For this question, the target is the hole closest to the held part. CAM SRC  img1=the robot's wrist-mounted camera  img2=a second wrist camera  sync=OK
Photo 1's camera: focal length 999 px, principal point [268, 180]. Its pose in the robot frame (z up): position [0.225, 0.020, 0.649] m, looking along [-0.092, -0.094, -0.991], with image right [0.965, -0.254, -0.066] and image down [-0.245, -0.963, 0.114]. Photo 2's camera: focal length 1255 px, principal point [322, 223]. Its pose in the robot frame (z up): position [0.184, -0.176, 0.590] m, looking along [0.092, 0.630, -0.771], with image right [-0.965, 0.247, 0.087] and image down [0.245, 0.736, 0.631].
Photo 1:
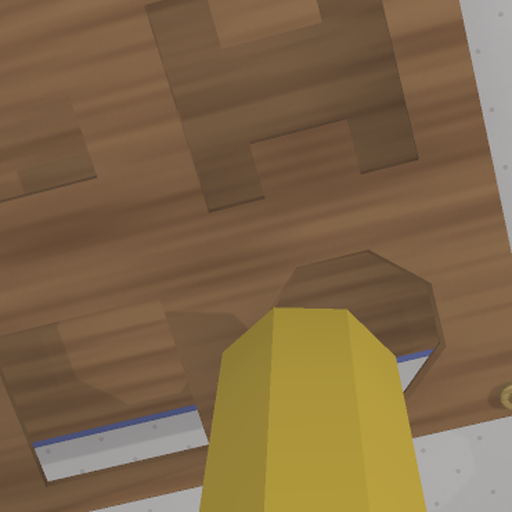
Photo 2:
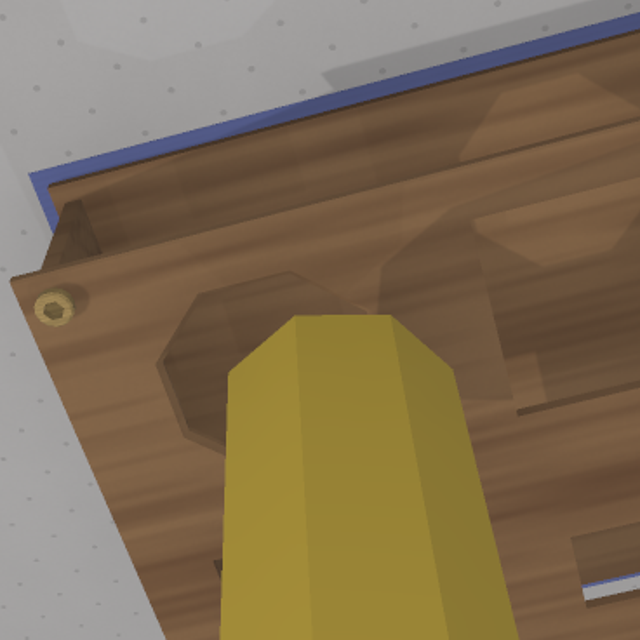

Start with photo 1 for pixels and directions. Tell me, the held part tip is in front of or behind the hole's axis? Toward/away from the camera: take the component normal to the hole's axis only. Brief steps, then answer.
Photo 1: leading end at [308, 386], hole at [353, 335]
Photo 2: leading end at [340, 408], hole at [275, 375]
Let g be the gap along the axis, d the offset away from photo 1's camera, and s the offset to the right in photo 1
s ≈ -9.9 mm
In photo 1 it looks 8.3 mm out along the axis: 0.48 g + 0.88 d + 0.04 s = 8.3
In photo 2 it looks 4.8 mm out along the axis: 0.55 g - 0.83 d + 0.12 s = 4.8
Solving: g = 14.2 mm, d = 2.2 mm
=> Behind
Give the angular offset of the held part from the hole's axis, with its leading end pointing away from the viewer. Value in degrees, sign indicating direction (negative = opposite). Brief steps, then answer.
If it were straight, the held part would be seen about 31° from end-on
It's seen about 29° from end-on
Its rear end leans 31 - 29 = 2° toward the viewer, so its leading end points away from the viewer
=> 2
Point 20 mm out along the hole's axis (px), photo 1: [361, 387]
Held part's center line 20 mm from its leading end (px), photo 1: [309, 445]
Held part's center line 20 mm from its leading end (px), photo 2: [349, 498]
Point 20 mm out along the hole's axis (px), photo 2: [275, 451]
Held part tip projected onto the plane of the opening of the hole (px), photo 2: [336, 357]
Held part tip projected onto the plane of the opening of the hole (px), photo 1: [305, 349]
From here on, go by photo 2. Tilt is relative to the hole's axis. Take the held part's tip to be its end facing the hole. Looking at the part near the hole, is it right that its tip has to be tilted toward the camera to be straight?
No
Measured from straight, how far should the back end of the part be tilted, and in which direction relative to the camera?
2°, toward the camera
